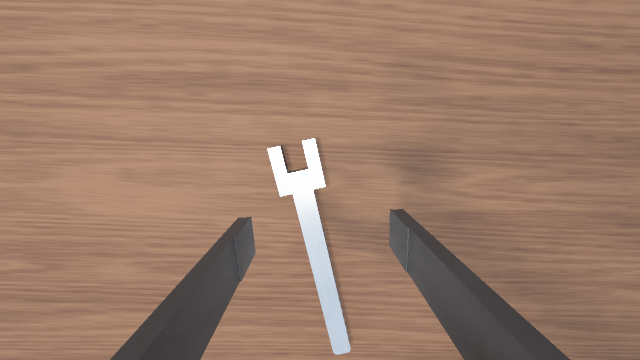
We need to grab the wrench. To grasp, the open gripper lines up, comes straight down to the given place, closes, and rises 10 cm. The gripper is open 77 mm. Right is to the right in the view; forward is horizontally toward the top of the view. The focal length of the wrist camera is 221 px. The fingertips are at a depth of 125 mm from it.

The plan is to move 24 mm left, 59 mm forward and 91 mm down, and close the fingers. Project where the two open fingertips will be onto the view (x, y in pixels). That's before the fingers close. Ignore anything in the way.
(250, 128) and (334, 124)

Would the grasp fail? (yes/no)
yes

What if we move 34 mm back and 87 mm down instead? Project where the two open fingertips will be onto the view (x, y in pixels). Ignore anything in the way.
(280, 226) and (358, 222)

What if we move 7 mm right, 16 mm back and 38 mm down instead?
(277, 231) and (380, 225)
